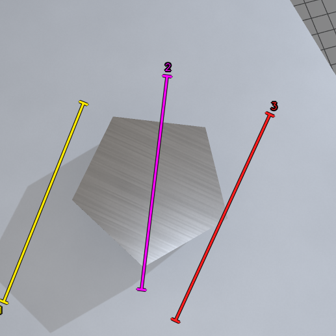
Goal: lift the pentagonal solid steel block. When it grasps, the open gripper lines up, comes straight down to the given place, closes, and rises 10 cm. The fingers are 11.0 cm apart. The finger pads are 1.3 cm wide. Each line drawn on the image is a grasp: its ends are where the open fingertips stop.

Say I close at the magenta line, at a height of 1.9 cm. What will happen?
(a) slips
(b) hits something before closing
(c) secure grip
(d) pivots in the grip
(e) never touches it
c
